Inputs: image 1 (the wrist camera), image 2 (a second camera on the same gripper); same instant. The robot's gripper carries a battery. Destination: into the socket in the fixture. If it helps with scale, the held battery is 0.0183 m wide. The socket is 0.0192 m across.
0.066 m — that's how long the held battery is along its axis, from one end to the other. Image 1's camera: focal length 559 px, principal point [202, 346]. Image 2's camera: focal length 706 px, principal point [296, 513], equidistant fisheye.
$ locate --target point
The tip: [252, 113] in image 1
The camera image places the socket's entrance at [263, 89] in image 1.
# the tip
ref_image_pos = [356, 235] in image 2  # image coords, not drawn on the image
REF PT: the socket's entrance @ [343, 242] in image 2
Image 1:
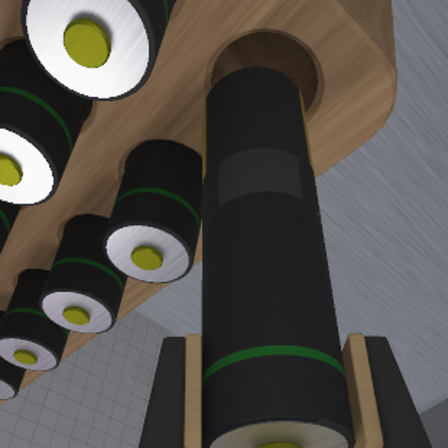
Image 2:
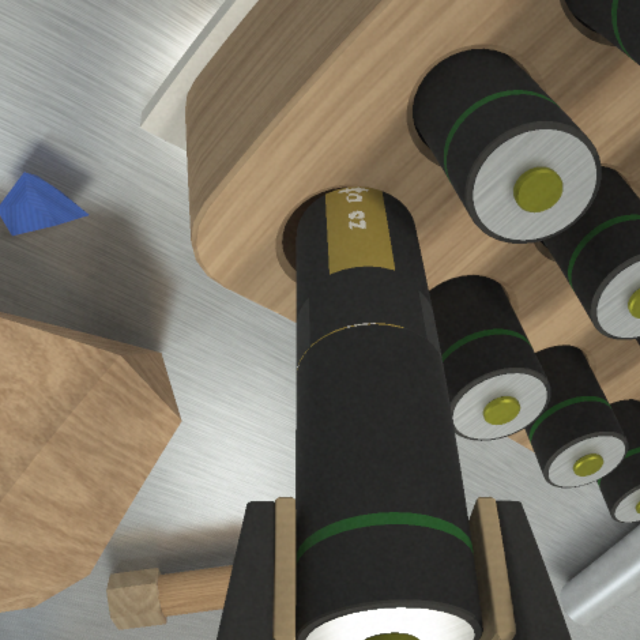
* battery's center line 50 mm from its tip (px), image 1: [269, 345]
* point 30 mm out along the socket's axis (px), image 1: [246, 207]
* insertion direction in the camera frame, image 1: [0.14, -0.84, 0.53]
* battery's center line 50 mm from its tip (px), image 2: [381, 512]
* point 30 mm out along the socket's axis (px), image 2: [385, 376]
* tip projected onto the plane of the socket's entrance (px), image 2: [352, 225]
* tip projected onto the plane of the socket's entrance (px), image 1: [254, 104]

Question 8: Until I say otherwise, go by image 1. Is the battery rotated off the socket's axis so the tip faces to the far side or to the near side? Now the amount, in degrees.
far side, 1°

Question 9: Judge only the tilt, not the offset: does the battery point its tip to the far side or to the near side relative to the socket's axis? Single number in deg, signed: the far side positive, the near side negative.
1

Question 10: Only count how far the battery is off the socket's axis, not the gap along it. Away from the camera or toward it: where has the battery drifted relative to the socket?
Away from it

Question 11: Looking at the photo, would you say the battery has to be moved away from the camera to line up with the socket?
No

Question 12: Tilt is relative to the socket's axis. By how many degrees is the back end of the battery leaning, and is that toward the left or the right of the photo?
8°, toward the right.

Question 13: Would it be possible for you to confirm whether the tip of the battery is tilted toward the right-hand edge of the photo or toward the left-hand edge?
It is tilted toward the left-hand edge.

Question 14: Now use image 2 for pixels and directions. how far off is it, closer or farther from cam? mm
closer, 2.5 mm
